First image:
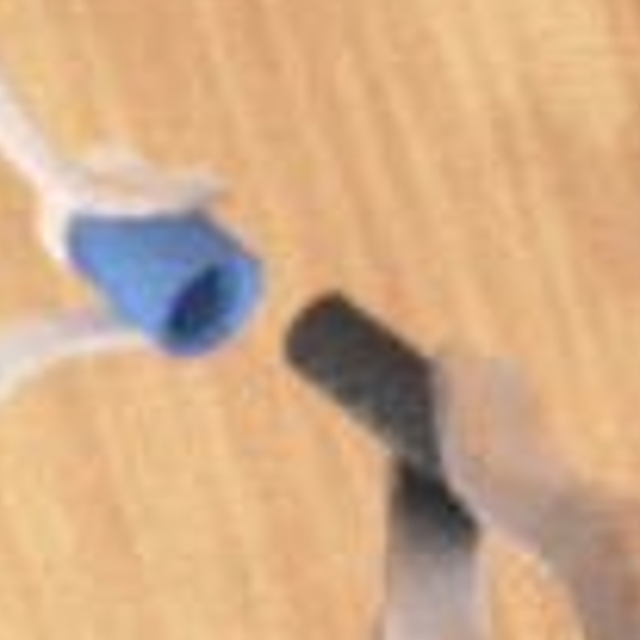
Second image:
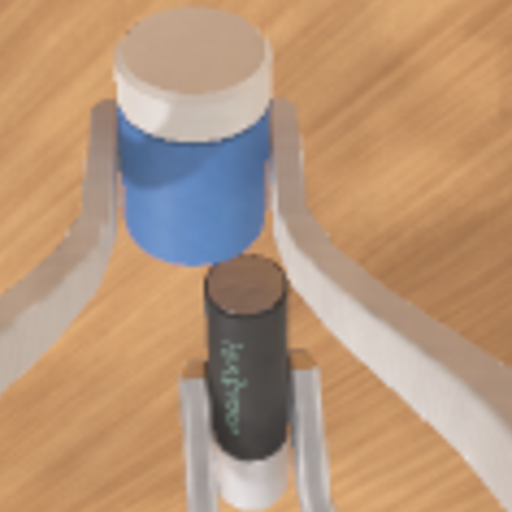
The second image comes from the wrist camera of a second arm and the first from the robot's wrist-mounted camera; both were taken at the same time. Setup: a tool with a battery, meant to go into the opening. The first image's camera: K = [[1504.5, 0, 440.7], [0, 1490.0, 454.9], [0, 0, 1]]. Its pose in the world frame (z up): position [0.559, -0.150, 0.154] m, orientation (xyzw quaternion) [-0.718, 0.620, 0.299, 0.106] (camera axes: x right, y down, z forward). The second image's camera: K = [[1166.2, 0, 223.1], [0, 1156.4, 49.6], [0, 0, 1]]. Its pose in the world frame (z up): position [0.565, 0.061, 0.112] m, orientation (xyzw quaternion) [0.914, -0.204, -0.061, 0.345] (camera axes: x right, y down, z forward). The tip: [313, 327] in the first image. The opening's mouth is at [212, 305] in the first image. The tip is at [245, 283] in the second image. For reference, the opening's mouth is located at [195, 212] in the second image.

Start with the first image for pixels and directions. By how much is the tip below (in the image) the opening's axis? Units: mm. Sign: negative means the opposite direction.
-5.7
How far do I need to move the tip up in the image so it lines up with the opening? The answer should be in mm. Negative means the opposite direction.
-5.7
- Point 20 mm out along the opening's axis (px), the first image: [324, 404]
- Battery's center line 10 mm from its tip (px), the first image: [375, 375]
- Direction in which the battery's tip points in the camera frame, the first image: [-0.72, -0.57, 0.40]
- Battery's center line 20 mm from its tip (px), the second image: [249, 380]
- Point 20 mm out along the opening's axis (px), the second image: [196, 324]
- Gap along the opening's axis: 13.7 mm
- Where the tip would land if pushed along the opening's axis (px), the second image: [248, 205]
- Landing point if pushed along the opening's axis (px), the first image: [235, 261]
